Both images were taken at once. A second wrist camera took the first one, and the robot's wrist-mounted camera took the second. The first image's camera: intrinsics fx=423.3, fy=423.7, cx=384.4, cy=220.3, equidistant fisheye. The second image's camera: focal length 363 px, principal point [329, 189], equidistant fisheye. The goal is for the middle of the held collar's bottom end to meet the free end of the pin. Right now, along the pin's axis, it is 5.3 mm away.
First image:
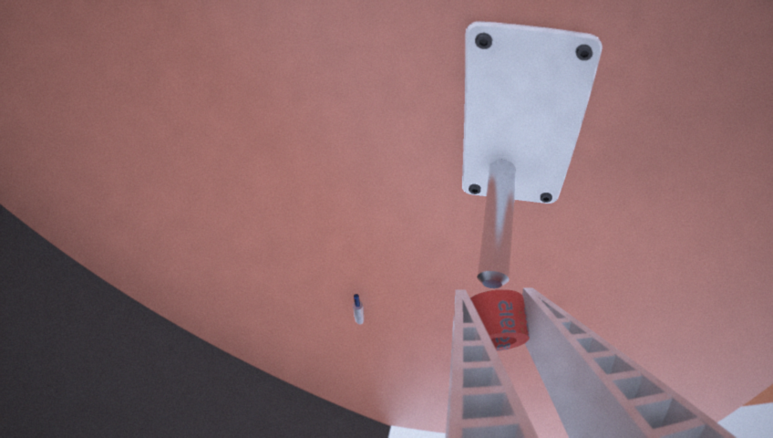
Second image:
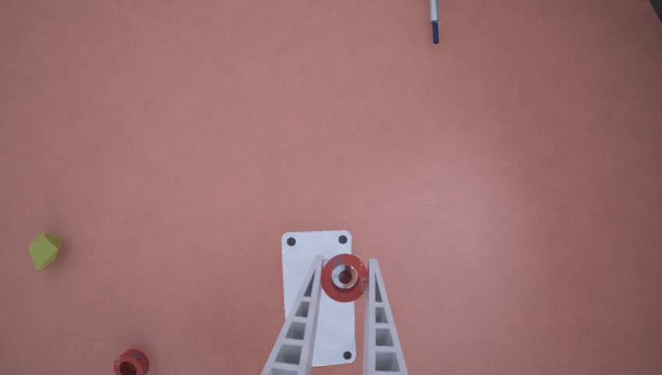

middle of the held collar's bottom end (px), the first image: [494, 301]
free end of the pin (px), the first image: [492, 284]
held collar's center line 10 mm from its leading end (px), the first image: [497, 331]
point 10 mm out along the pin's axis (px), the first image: [488, 313]
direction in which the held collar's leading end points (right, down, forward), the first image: [0.00, -0.83, 0.56]
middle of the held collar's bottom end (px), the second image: [344, 275]
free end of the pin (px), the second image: [345, 277]
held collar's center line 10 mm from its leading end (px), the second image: [344, 278]
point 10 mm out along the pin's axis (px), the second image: [350, 279]
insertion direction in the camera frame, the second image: [-0.17, 0.13, 0.98]
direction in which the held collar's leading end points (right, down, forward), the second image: [0.05, 0.13, 0.99]
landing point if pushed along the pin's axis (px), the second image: [342, 274]
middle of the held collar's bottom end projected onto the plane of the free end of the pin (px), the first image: [495, 286]
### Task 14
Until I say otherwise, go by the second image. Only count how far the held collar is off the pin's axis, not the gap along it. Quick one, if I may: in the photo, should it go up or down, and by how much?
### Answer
Down, 1.4 mm
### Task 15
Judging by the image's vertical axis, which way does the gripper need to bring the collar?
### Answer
Down
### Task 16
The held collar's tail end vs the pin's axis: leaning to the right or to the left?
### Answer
left
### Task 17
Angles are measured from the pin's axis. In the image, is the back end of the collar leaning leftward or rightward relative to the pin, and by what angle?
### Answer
Leftward, 12.6°
